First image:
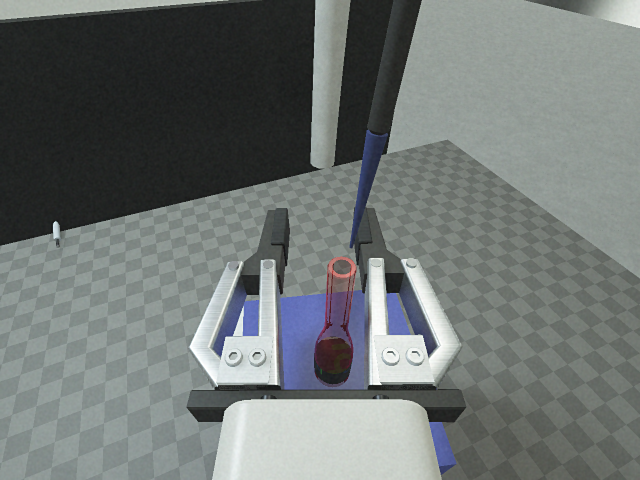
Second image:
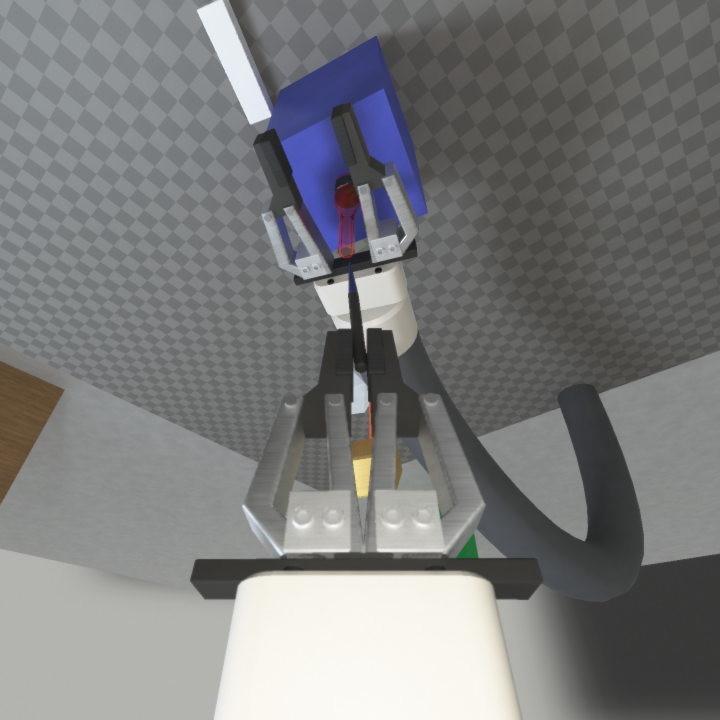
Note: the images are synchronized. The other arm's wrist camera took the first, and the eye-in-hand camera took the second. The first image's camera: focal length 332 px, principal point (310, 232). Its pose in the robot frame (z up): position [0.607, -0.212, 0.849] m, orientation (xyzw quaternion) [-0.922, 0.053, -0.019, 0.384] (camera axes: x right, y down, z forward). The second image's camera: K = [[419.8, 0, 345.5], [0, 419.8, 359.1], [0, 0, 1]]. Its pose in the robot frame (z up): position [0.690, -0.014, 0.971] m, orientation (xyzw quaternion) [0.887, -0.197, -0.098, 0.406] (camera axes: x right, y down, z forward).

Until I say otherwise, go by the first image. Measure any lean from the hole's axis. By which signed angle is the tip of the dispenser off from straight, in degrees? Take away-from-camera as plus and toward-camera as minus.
-9.4°
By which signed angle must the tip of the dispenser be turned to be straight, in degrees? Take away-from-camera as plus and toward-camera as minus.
+9.4°
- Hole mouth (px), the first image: (342, 266)
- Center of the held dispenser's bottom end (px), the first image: (351, 247)
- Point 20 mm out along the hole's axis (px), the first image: (346, 222)
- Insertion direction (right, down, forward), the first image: [0.01, 0.71, 0.70]
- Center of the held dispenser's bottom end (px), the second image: (349, 262)
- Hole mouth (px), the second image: (346, 251)
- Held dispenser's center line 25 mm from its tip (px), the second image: (352, 284)
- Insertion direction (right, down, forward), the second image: [0.01, -0.76, 0.65]
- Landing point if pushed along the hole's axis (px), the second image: (349, 251)
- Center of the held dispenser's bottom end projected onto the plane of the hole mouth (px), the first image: (348, 268)
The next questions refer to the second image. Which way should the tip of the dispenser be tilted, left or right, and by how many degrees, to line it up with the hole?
Right, 3.1 degrees
